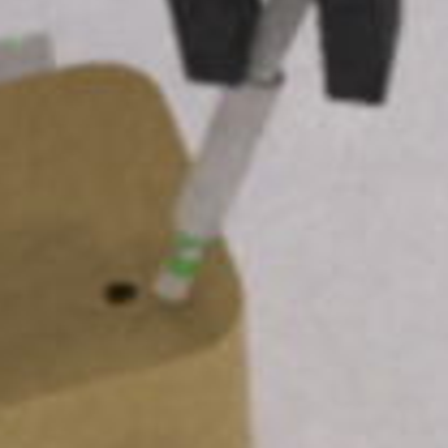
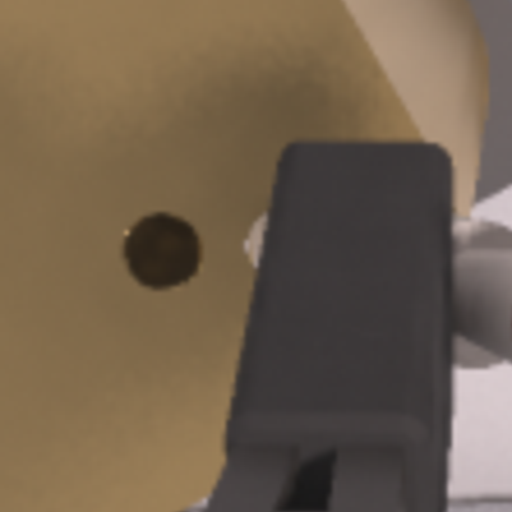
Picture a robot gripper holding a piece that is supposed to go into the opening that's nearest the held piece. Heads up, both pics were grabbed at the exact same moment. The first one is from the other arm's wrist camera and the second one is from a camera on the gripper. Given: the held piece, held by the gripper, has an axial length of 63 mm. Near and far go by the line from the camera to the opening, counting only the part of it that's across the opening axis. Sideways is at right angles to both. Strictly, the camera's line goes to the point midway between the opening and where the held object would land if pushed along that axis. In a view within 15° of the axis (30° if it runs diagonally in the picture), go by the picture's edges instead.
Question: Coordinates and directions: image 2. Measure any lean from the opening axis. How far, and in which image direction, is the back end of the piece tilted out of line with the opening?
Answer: 12° to the right
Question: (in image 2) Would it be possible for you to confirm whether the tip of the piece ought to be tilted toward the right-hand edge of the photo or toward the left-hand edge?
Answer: It ought to be tilted toward the right-hand edge.
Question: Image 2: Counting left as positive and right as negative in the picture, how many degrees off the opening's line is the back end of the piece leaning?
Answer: -12°
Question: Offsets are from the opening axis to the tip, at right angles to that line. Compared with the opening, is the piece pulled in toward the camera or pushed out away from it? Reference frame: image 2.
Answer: Pulled in
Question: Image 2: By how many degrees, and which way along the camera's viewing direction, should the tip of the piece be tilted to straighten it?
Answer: 17° toward the camera
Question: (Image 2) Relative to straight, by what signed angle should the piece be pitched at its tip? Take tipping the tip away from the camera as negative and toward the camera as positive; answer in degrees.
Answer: +17°
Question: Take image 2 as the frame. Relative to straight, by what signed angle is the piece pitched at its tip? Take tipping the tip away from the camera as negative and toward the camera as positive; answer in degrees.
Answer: -17°
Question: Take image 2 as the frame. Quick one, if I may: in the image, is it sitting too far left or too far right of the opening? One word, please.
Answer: right
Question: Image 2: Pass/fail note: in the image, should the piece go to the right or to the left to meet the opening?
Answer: To the left
